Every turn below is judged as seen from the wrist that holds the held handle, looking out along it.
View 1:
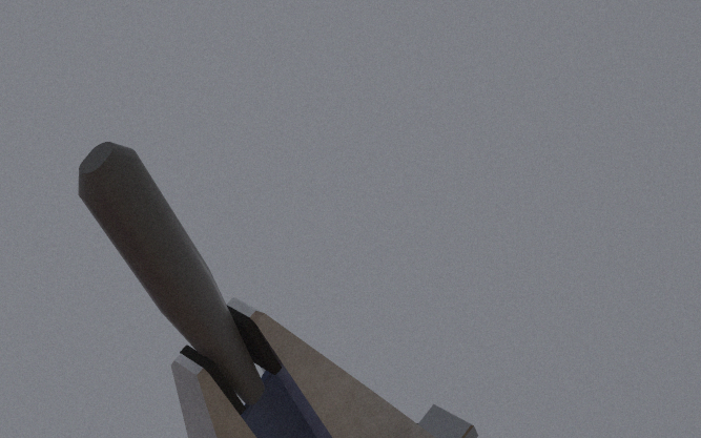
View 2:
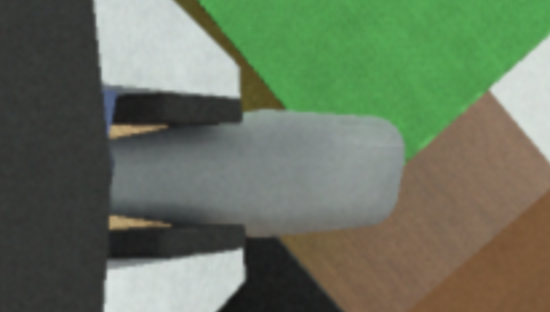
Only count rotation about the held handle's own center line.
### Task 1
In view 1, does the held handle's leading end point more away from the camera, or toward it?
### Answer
toward
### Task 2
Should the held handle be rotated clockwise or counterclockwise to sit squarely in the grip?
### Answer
counterclockwise
